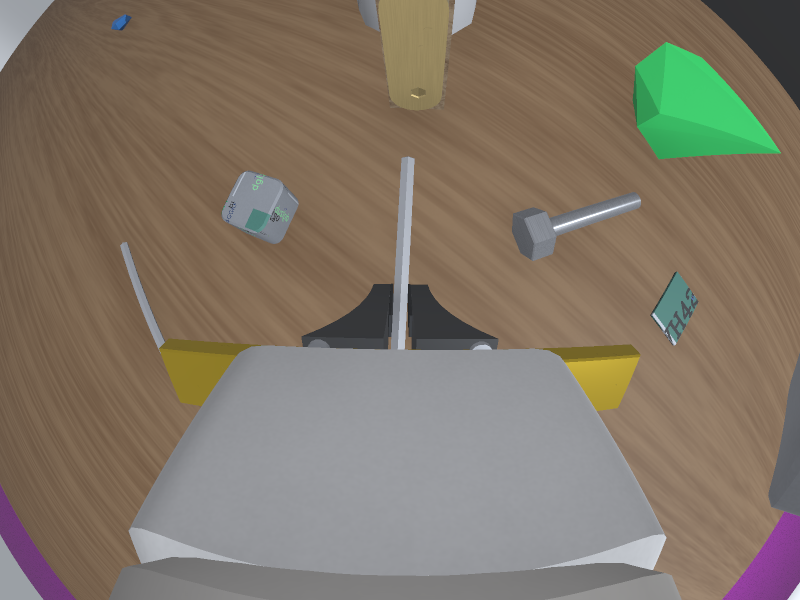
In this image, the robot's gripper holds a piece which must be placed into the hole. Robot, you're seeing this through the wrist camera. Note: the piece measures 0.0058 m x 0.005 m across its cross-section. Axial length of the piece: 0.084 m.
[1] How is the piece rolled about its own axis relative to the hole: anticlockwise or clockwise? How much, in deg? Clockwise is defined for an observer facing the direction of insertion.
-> Can't tell exactly from this view: probably between 19° clockwise and 10° anticlockwise. I'd look again from closer, or from another side.
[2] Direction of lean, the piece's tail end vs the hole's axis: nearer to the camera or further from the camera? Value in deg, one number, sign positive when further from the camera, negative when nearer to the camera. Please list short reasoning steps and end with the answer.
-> If it were straight, the piece would be seen about 61° from end-on
It's seen about 64° from end-on
Its tail end leans 64 - 61 = 3° further from the camera, so its tip points nearer to the camera
Answer: +3
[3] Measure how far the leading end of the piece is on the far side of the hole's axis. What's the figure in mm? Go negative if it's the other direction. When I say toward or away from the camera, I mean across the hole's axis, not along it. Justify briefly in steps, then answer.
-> Tip at (408, 159), hole at (418, 92)
Gap along the axis ≈ 33.9 mm
Pushed straight in, it lands at (411, 94)
Its miss has a component of 1.6 px further from the camera
Scale that way ≈ 1.4 px/mm
Offset = 1.6 / 1.4 = 1.1 mm
Answer: +1.1
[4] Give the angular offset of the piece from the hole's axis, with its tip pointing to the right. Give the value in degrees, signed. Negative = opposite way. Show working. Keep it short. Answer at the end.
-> Tip at (408, 159)
50 mm back along its center line: (401, 285)
If it were straight, that would be at (400, 285)
The difference has a component of 0.5 px to the right
At about 2.78 px/mm, that's 0.5 / 2.78 = 0.2 mm
Its tail end leans asin(0.2 / 50) = 0° that way
Answer: 0
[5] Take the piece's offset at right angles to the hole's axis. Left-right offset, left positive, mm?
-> 2.8 mm
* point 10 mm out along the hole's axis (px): (417, 110)
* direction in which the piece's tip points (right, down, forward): [0.05, -1.00, 0.03]
